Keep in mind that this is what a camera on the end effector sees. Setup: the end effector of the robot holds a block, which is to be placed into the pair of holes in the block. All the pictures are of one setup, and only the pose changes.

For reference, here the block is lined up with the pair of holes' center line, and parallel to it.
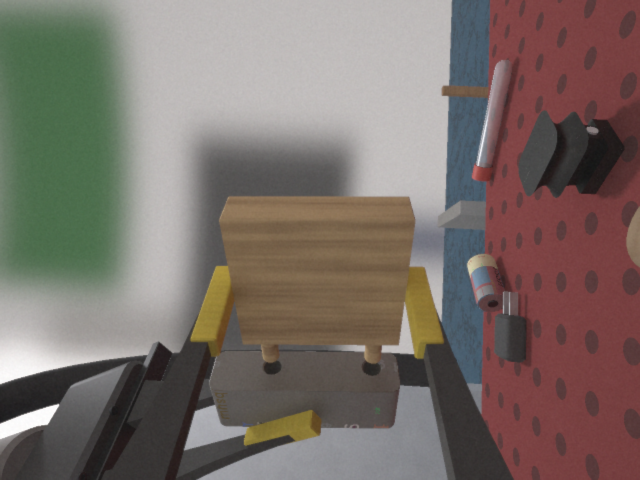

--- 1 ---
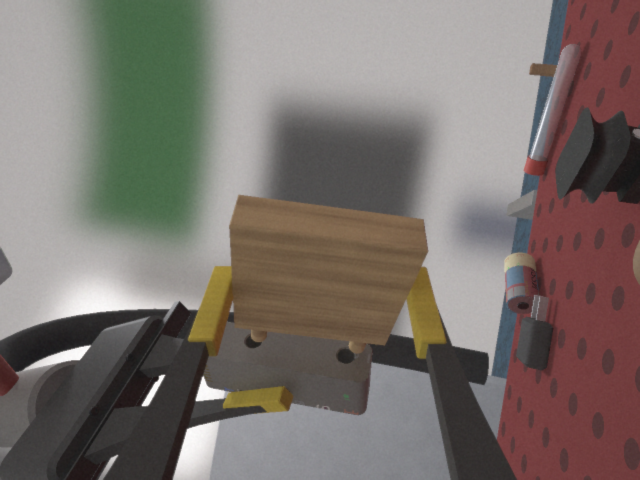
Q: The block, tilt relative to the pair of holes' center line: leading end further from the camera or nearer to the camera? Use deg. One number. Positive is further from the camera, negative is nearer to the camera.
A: 8.5
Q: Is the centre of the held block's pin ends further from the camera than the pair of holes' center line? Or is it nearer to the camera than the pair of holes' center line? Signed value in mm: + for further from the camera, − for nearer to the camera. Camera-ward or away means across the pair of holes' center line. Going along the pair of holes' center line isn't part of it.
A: -1.8
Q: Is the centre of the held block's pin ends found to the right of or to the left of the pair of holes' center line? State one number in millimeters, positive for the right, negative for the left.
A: 4.0
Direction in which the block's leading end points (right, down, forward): [-0.12, 0.68, 0.73]
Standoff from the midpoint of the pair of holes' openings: 6.1 mm

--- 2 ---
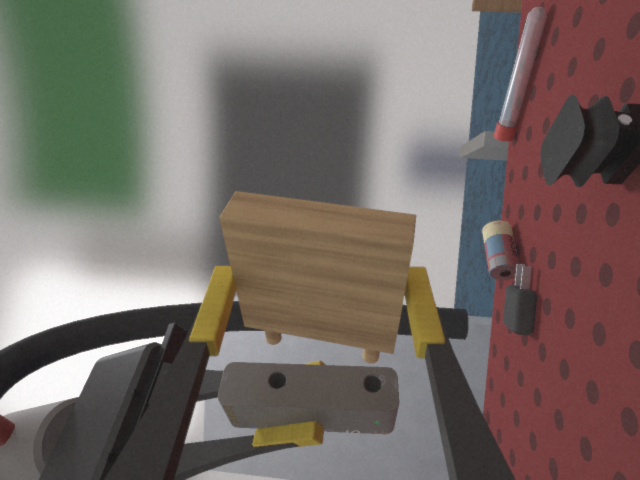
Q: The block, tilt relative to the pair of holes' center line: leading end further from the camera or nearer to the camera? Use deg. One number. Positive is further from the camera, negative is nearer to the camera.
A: -3.2
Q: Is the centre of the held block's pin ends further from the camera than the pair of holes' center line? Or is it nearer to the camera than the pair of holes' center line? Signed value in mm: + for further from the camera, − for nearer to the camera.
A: 7.0
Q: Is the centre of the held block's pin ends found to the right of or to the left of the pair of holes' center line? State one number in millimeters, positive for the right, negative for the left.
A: -0.1
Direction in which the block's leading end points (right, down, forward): [0.01, 0.73, 0.68]
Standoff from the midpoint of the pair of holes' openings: 15.7 mm

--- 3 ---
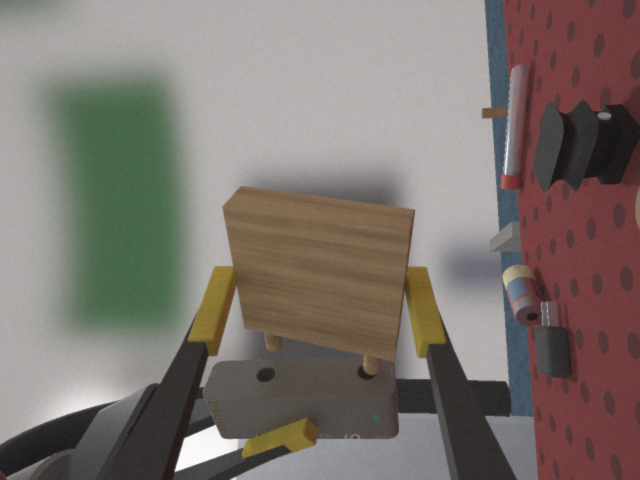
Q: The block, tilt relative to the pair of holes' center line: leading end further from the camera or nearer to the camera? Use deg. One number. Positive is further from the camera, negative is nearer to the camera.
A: 6.3
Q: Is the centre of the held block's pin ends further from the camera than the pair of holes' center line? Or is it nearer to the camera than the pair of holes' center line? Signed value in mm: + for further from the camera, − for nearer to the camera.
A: 3.9
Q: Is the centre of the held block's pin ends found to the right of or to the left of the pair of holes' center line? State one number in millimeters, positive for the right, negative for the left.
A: 3.5
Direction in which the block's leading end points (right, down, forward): [0.02, 0.81, 0.59]
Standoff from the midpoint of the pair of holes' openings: 3.4 mm

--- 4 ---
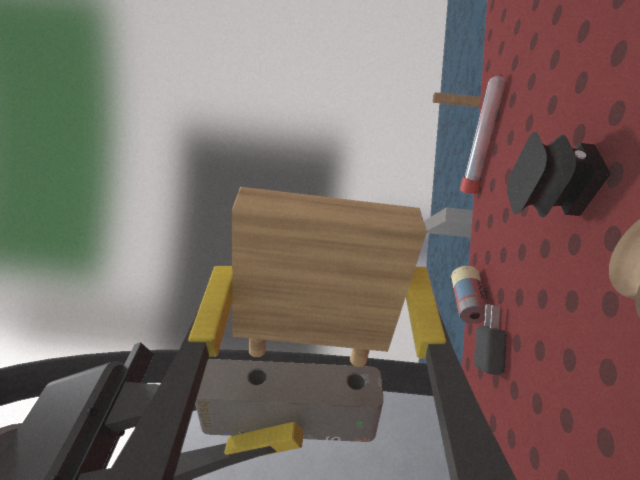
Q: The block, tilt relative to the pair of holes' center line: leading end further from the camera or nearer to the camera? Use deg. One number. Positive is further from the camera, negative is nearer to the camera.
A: 0.2
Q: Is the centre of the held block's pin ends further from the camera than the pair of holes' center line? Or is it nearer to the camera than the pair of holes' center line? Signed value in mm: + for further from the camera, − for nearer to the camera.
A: 2.7
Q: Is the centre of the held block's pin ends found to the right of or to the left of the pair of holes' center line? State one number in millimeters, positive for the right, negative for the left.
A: 0.1
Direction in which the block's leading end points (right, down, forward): [-0.12, 0.80, 0.59]
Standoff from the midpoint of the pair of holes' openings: 10.7 mm

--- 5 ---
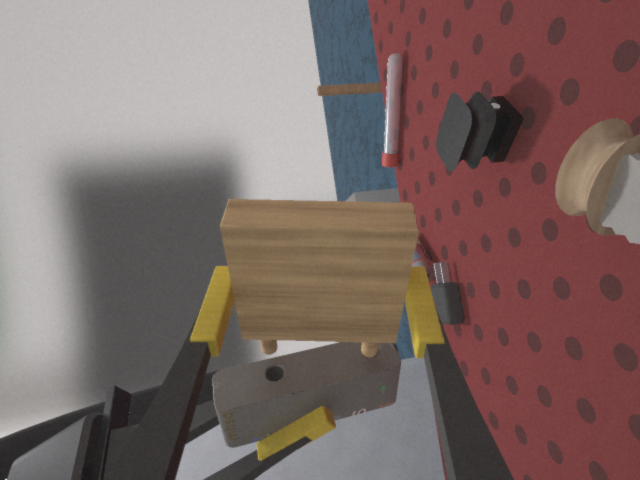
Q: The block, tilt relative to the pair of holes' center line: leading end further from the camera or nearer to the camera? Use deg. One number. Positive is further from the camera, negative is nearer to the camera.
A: 5.7
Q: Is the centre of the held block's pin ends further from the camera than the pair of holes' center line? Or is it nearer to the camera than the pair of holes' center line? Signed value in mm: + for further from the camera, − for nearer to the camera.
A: 1.8
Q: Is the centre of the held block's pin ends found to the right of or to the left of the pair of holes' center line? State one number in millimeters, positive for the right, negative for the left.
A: -1.6
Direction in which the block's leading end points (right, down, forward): [-0.01, 0.75, 0.66]
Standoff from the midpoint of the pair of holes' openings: 4.7 mm

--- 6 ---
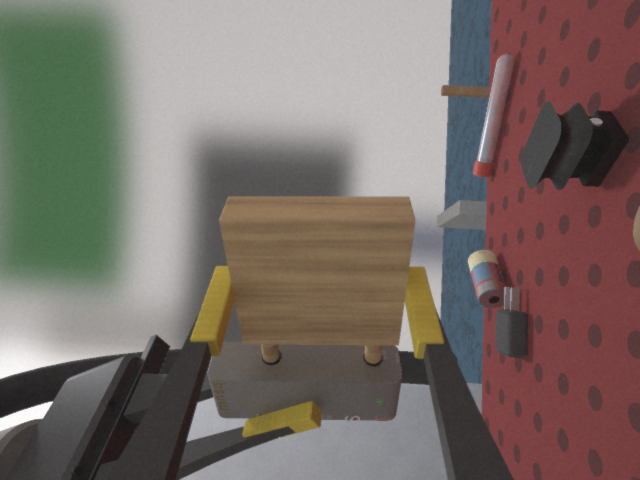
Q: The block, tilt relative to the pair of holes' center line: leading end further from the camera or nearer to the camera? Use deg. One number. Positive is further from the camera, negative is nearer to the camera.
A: 0.0
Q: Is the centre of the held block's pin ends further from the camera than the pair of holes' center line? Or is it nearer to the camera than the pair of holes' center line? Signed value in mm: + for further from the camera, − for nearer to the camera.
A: -0.1
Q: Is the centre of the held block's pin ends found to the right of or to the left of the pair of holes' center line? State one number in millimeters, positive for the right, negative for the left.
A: -0.3
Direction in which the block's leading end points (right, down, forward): [0.02, 0.81, 0.59]
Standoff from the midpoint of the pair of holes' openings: 0.2 mm

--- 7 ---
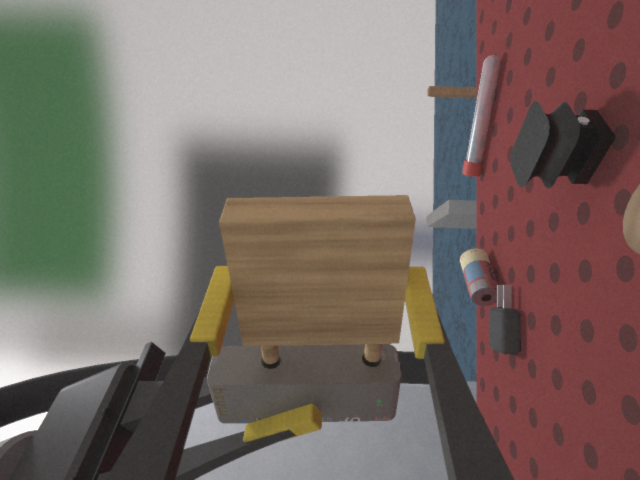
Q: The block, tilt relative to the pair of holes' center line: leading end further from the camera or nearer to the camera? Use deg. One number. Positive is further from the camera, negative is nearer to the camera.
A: 0.3
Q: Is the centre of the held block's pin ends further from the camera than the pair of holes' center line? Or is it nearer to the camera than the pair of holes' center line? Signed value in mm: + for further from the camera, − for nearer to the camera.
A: 0.0
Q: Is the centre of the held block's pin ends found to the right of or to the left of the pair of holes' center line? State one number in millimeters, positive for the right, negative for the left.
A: 0.1
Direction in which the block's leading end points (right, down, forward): [0.02, 0.81, 0.59]
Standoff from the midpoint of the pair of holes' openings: 1.5 mm
